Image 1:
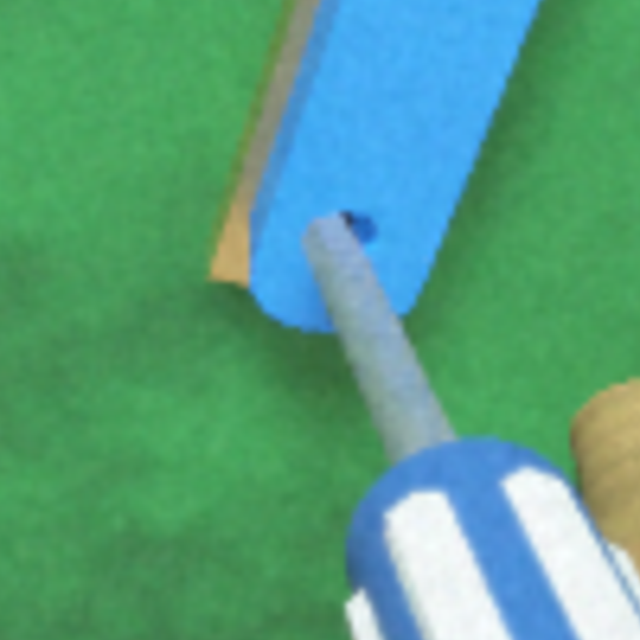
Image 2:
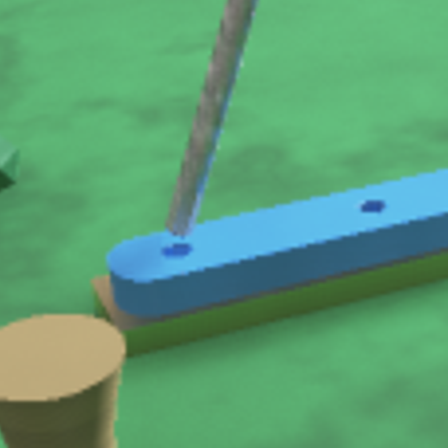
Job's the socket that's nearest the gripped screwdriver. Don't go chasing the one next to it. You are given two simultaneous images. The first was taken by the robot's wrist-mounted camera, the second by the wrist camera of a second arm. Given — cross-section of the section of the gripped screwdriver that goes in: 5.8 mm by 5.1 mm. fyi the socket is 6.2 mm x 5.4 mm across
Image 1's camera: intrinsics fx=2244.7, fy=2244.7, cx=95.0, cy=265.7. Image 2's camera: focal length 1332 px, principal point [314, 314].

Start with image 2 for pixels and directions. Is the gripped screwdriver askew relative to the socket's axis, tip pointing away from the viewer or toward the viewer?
toward

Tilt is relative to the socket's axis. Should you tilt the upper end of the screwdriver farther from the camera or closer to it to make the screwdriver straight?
closer

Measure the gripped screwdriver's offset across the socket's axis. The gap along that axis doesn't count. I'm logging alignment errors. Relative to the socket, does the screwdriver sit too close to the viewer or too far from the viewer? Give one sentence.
It sits too far from the viewer.

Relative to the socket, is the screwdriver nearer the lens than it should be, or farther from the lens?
Farther

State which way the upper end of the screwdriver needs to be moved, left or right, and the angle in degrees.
Left, 20.4 degrees

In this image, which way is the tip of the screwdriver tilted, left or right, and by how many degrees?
Left, 20.4 degrees

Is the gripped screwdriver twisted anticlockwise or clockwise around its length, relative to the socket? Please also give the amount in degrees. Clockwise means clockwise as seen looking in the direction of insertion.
Unclear from this view: somewhere between 5.0° clockwise and 27.0° anticlockwise. I'd look again from closer, or from another side.
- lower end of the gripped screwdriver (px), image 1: [327, 237]
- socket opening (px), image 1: [349, 235]
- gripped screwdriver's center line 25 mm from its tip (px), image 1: [369, 333]
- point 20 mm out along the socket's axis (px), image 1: [361, 368]
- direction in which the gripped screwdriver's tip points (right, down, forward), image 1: [-0.06, -0.37, 0.93]
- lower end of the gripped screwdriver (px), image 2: [177, 231]
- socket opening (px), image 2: [177, 250]
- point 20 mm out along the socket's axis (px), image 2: [166, 160]
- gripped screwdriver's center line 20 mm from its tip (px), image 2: [203, 141]
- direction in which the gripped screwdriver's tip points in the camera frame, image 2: [-0.29, 0.87, 0.40]
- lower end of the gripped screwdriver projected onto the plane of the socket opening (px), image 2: [179, 242]
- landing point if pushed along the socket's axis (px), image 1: [325, 221]
